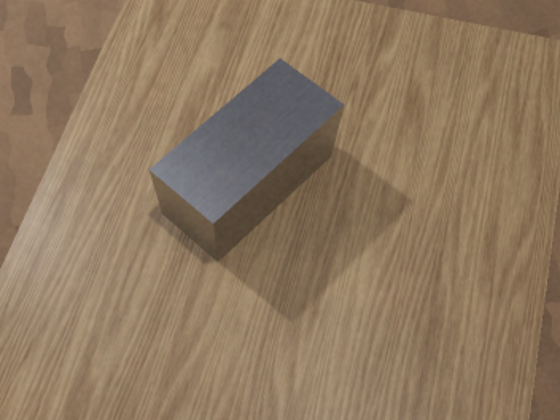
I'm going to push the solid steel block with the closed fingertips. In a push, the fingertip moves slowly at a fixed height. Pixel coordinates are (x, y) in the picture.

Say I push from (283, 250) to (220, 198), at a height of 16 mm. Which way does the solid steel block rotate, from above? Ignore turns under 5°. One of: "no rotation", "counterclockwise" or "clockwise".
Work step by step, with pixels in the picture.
In the picture, it goes mostly left.
The center of mass is at (248, 162).
The push's line passes below the center of mass.
Pushing left, below the center of mass, turns it clockwise.
Answer: clockwise
